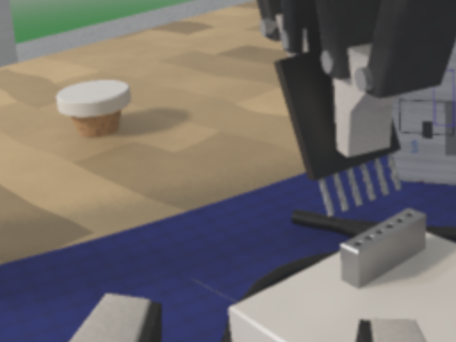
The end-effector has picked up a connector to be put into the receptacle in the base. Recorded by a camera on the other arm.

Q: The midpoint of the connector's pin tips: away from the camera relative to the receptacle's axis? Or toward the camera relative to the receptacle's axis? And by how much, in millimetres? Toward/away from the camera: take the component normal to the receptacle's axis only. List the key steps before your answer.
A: Bottom at (366, 201), receptacle at (384, 228)
Gap along the axis ≈ 7.1 mm
Pushed straight in, it lands at (366, 229)
Its miss has a component of 0.3 px away from the camera
Scale that way ≈ 2.08 px/mm
Offset = 0.3 / 2.08 = 0.1 mm
So: 0.1 mm away
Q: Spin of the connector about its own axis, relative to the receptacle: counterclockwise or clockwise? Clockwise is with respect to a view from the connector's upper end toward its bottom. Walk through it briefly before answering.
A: Across its bottom, its midline runs from (329, 215) to (400, 188)
Matched to the receptacle, that would run from (336, 216) to (393, 188)
So it's rolled about 19° clockwise
So: Clockwise
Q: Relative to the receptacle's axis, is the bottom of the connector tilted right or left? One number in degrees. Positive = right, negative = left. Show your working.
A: Bottom at (366, 201)
30 mm back along its center line: (329, 75)
If it were straight, that would be at (361, 75)
The difference has a component of 33.3 px left
At about 4.56 px/mm, that's 33.3 / 4.56 = 7.3 mm
Its upper end leans asin(7.3 / 30) = 14° that way, so its bottom points right
So: 14
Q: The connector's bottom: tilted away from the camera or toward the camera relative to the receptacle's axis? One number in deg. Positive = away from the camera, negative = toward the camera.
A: -14
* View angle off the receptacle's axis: 61°
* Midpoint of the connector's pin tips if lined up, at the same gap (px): (384, 201)
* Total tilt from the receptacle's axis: 20°
